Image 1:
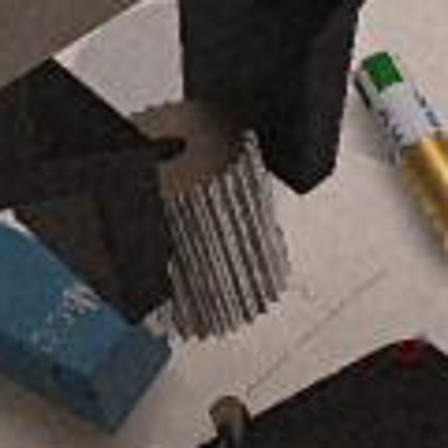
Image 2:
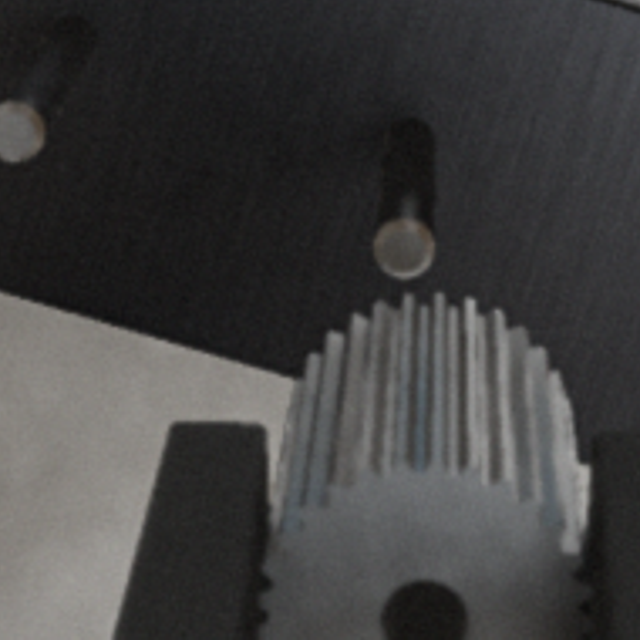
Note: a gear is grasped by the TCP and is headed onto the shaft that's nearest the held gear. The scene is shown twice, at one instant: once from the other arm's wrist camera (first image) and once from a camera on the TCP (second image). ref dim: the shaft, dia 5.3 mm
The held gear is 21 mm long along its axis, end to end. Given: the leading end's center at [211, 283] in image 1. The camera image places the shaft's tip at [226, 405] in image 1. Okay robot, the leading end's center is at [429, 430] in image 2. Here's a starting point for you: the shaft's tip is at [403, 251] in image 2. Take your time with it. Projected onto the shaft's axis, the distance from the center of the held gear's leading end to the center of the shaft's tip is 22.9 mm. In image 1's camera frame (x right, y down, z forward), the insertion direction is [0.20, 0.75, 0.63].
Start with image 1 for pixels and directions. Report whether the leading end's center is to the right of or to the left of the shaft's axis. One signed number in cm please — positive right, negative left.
0.4
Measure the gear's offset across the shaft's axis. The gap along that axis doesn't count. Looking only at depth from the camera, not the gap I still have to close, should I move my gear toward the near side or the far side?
Toward the far side.
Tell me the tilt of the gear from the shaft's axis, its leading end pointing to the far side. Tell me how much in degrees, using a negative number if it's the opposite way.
0
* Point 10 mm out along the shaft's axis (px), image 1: [208, 355]
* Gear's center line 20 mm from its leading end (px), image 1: [167, 158]
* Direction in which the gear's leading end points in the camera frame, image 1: [0.20, 0.75, 0.63]
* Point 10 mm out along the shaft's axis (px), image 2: [400, 307]
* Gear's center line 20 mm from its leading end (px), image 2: [425, 607]
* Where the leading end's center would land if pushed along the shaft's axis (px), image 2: [432, 284]
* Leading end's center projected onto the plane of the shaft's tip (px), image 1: [252, 403]
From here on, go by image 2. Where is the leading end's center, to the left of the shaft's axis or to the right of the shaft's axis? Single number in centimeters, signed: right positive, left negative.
0.3
